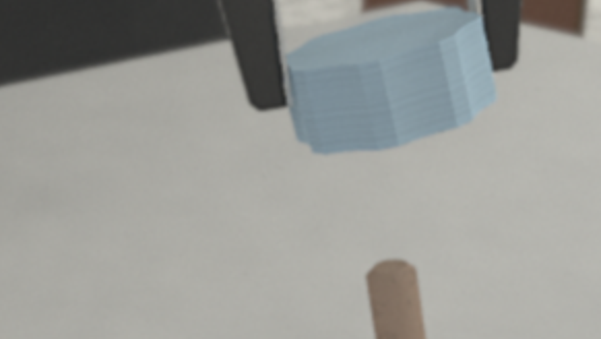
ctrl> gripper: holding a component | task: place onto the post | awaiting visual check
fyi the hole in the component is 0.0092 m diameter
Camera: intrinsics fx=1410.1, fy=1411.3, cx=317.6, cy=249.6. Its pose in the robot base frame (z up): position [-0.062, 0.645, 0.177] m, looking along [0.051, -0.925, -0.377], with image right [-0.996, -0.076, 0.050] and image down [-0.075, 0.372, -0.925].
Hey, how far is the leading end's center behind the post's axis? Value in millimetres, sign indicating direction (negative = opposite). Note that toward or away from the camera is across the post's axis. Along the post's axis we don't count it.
7.1
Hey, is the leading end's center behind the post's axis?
yes
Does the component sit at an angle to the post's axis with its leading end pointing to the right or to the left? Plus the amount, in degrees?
right, 5.0°
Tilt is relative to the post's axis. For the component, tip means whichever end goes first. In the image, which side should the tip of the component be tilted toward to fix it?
Left
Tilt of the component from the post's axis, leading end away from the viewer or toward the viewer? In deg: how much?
toward, 1.8°
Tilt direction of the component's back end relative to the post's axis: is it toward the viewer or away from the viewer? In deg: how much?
away, 1.8°
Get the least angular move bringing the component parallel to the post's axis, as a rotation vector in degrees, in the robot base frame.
[-1, -5, 0]
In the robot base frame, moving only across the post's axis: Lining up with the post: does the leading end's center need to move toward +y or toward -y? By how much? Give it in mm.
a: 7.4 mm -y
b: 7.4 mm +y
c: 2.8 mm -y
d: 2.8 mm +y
b
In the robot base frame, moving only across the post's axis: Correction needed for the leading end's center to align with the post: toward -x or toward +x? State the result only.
+x
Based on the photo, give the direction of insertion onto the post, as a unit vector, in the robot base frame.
[-0.20, 0.00, -0.98]
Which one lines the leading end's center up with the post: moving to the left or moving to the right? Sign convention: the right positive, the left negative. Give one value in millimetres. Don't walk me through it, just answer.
-4.7
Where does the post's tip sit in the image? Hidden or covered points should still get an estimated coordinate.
(389, 265)
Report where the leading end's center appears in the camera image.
(396, 119)
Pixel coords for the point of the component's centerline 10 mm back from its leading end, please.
(383, 63)
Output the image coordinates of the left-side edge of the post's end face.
(372, 268)
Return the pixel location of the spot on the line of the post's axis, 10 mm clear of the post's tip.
(381, 211)
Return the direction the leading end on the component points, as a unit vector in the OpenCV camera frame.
[0.24, 0.92, 0.32]
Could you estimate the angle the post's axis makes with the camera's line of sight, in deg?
67.9°
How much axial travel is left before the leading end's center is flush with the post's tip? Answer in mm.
23.5 mm
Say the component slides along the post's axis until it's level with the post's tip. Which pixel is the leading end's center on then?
(414, 246)
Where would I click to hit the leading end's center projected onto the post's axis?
(370, 135)
